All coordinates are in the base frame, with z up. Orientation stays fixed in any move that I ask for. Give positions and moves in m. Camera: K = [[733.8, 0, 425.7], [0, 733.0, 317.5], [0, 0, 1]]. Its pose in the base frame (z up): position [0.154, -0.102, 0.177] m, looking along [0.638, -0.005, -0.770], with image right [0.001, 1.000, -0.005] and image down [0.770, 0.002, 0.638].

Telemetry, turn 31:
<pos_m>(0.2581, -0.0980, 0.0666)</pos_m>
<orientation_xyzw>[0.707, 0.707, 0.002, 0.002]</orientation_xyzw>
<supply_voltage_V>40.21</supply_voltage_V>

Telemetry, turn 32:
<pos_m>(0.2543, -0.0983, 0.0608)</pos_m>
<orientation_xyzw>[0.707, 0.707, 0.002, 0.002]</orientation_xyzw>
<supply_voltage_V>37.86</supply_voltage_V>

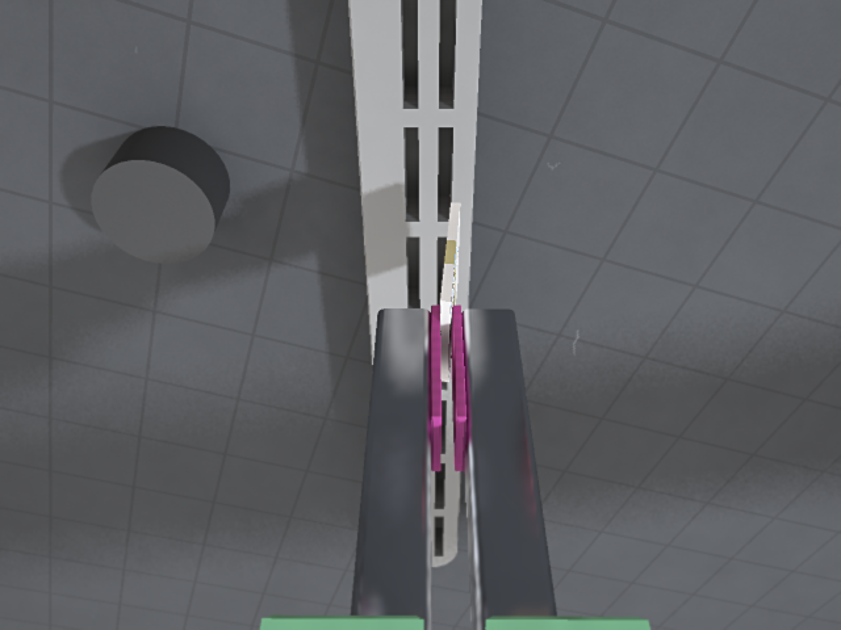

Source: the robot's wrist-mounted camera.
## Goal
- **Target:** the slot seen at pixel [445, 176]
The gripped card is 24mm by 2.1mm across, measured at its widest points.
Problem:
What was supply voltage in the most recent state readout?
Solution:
37.86 V

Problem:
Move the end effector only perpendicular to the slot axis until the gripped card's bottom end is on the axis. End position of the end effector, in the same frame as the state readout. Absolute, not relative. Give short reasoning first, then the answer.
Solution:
Now at (0.2543, -0.0983, 0.0608)
Move by (-0.0098, -0.0021, 0.0000)
x: 0.2543 - 0.0098 = 0.2445
y: -0.0983 - 0.0021 = -0.1004
z: 0.0608 + 0.0000 = 0.0608
Answer: (0.2445, -0.1004, 0.0608)

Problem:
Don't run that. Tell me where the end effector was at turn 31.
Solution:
(0.2581, -0.0980, 0.0666)

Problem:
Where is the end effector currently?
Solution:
(0.2543, -0.0983, 0.0608)
